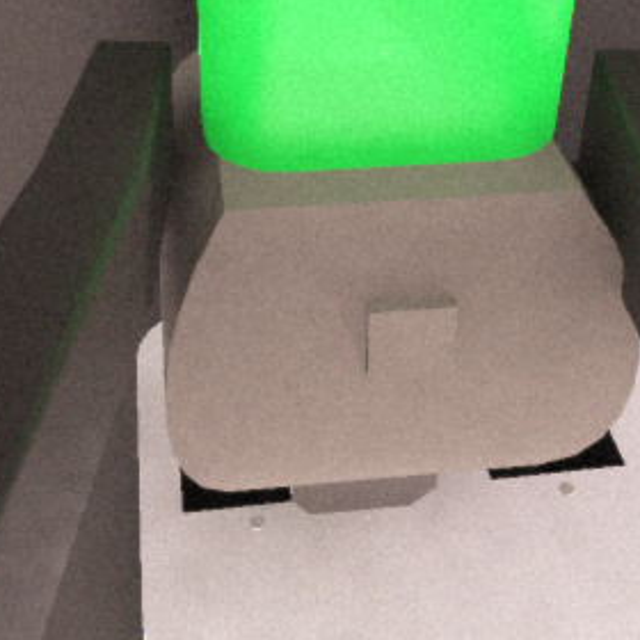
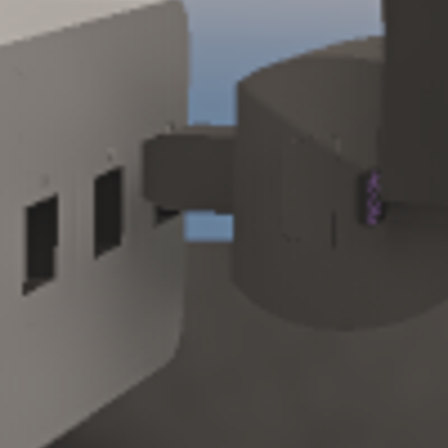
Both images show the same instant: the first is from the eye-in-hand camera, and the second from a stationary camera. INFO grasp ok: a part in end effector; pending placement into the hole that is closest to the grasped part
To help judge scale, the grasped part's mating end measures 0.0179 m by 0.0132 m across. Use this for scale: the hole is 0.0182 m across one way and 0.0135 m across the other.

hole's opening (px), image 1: (249, 464)
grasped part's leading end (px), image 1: (354, 480)
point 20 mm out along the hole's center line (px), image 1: (245, 350)
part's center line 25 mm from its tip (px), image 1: (362, 333)
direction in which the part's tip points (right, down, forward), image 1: [-0.02, 0.86, 0.51]
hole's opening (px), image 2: (167, 183)
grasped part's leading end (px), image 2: (151, 164)
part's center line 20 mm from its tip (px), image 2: (264, 171)
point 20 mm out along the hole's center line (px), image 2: (279, 189)
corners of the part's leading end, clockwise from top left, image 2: (141, 141), (161, 133), (160, 187), (140, 196)
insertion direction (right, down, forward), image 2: [-0.96, -0.03, 0.28]
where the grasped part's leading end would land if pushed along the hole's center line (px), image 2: (149, 164)
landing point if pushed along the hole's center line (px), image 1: (353, 482)
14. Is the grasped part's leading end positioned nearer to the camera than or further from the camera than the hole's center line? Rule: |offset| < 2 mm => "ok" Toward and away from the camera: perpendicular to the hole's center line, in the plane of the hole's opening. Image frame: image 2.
nearer
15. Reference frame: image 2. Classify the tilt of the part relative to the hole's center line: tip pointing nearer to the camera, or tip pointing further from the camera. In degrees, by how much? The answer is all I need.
1.1 degrees further
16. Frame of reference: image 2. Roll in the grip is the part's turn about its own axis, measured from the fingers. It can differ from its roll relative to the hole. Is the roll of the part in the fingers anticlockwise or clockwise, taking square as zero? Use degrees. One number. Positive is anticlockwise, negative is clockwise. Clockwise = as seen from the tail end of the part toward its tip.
7.2
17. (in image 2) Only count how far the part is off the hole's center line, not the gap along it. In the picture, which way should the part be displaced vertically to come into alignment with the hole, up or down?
Down
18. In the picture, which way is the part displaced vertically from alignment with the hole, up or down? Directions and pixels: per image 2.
Up
